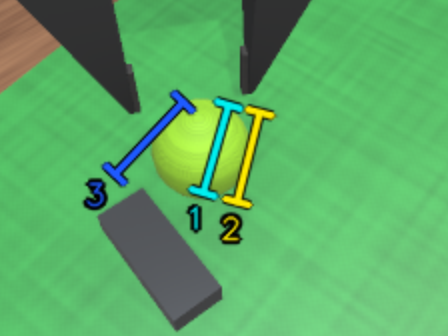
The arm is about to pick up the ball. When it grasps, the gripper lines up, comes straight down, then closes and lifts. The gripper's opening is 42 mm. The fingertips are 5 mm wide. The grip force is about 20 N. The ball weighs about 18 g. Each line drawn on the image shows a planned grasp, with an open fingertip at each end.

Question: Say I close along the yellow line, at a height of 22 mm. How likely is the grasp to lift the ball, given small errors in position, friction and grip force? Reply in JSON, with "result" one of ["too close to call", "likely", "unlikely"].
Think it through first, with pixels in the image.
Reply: Open fingertips: (237, 201) and (259, 112)
Way in: clear.
The fingers overlap it by 7 mm from their tips.
They only catch its edge, so the first finger pushes it aside.
Answer: {"result": "unlikely"}
